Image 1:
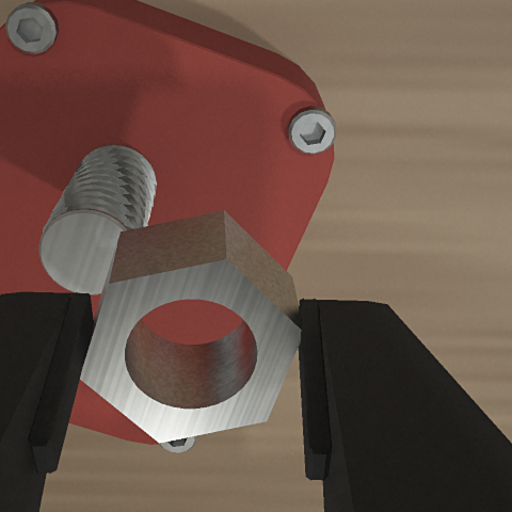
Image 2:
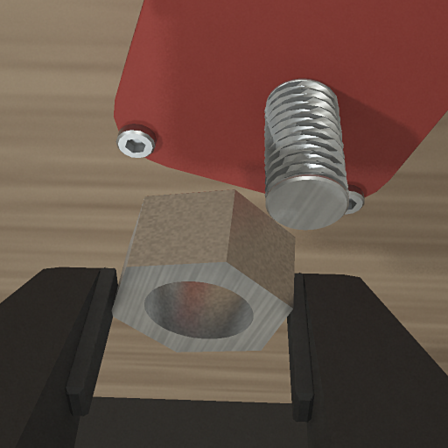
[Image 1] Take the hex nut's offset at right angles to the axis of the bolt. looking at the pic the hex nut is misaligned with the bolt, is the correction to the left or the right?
to the left

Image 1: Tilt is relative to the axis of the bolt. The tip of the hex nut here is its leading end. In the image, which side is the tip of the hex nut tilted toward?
Left
